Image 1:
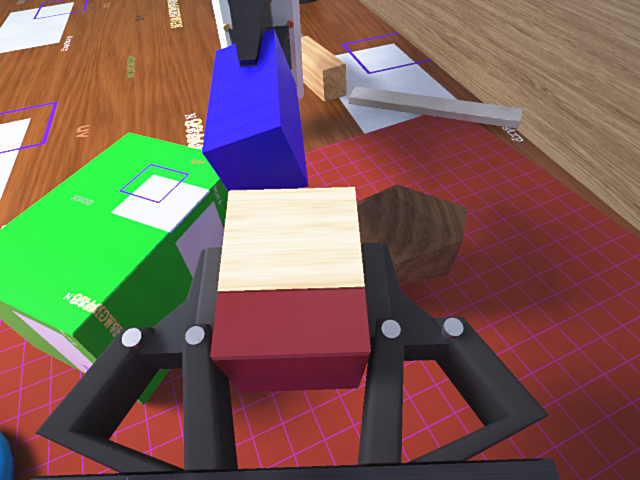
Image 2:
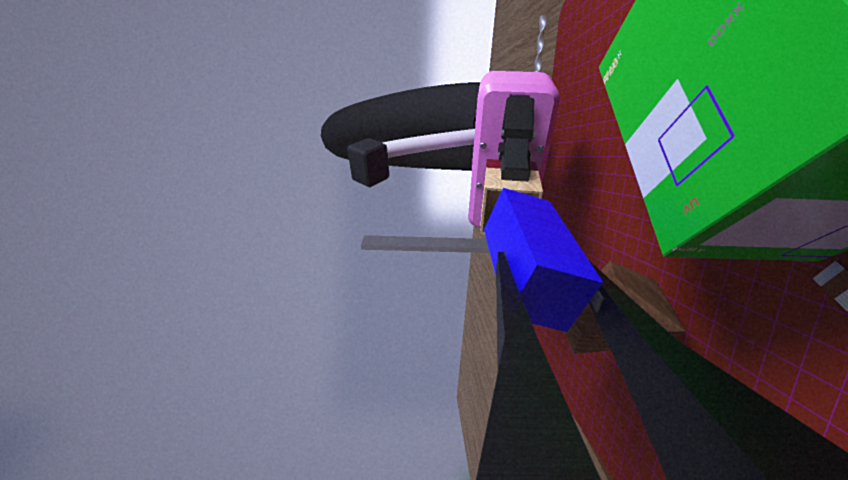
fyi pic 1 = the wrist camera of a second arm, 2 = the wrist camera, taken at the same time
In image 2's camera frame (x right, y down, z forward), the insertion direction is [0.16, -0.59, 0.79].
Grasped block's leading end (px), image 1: (258, 170)
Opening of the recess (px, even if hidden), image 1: (295, 224)
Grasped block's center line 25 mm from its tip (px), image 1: (258, 127)
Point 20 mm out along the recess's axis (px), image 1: (295, 174)
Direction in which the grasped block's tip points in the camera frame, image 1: [0.10, 0.76, -0.64]
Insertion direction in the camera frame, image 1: [0.03, 0.85, -0.53]
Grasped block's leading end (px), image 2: (515, 215)
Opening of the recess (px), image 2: (509, 214)
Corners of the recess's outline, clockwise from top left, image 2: (487, 189), (539, 193), (530, 236), (482, 232)
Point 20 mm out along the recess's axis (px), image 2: (510, 231)
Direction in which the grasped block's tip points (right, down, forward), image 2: [0.02, -0.53, 0.85]
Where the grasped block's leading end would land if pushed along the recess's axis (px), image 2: (514, 196)
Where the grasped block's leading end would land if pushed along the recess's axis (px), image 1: (254, 227)
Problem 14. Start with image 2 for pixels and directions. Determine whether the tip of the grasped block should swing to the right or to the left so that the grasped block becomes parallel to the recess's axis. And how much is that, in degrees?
9° right
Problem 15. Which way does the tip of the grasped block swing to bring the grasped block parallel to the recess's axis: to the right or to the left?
Right
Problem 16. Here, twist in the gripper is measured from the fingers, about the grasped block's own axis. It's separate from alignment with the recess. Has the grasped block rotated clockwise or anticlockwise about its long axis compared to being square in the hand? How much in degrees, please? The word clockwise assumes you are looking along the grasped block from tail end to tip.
17° clockwise
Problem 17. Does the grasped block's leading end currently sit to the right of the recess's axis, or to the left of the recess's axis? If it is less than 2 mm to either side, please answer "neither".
Right
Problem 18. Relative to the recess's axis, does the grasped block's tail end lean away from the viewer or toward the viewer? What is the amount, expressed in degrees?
2° toward
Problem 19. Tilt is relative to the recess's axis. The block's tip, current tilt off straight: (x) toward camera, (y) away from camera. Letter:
y
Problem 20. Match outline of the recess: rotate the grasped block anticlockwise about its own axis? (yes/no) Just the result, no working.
Yes
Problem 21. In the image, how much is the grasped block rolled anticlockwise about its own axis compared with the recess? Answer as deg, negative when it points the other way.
-17
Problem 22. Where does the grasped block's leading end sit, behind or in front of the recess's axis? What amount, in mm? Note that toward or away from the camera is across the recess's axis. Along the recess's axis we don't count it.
12.3 mm in front
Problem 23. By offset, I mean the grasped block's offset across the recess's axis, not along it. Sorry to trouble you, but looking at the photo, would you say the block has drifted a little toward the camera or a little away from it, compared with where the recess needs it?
toward
